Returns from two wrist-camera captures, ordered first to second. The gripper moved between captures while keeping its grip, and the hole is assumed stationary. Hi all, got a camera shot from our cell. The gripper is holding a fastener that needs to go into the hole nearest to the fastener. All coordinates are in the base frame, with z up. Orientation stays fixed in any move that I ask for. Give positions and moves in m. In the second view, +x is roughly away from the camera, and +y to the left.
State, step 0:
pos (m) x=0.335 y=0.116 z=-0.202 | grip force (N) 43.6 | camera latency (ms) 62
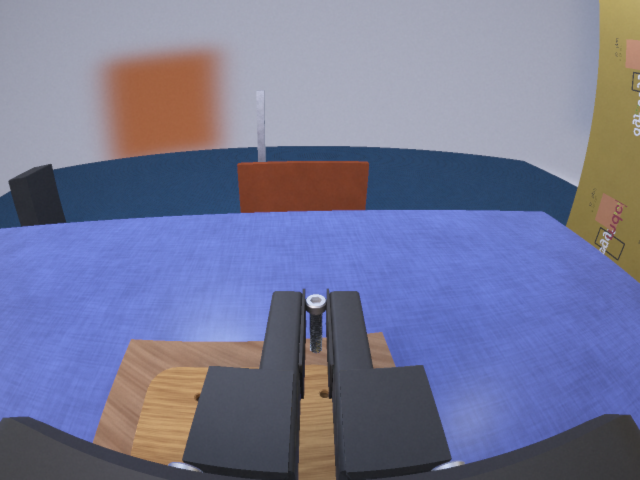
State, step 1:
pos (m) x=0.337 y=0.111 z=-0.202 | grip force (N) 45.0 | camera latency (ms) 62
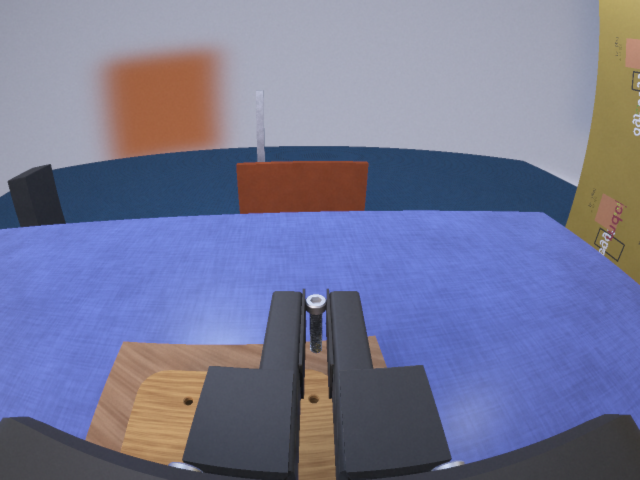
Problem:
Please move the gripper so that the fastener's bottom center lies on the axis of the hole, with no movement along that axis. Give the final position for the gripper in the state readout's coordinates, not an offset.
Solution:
x=0.343 y=0.110 z=-0.202
